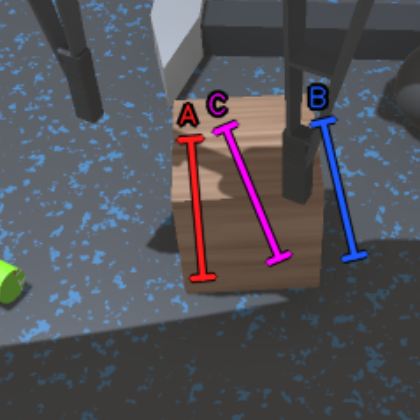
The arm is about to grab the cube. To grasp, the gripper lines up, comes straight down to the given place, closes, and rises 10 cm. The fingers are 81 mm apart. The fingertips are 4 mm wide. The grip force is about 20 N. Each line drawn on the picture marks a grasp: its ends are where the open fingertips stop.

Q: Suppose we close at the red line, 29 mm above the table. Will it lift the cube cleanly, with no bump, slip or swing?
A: Yes
